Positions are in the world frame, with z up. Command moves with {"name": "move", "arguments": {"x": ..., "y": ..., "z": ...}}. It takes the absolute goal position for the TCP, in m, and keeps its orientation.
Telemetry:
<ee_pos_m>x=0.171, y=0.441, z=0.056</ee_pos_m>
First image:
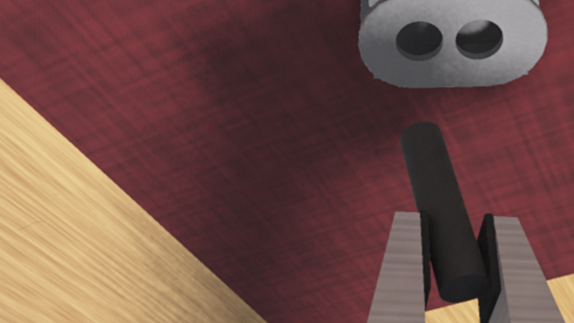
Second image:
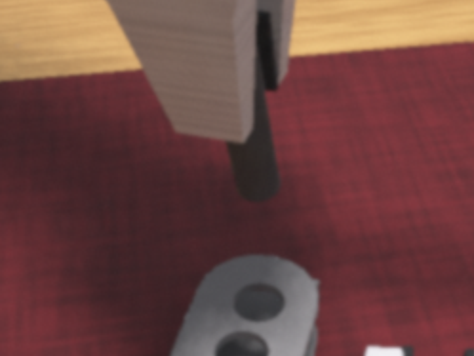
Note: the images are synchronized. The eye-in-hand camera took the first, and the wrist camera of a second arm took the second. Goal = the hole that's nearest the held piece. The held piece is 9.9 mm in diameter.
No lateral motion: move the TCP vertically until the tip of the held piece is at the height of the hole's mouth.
{"name": "move", "arguments": {"x": 0.171, "y": 0.441, "z": 0.018}}
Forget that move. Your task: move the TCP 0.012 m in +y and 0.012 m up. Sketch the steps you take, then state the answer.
Now at x=0.171, y=0.441, z=0.056
Move by x=0.000, y=0.012, z=0.012
x: 0.171 + 0.000 = 0.171
y: 0.441 + 0.012 = 0.453
z: 0.056 + 0.012 = 0.068
So: {"name": "move", "arguments": {"x": 0.171, "y": 0.453, "z": 0.068}}
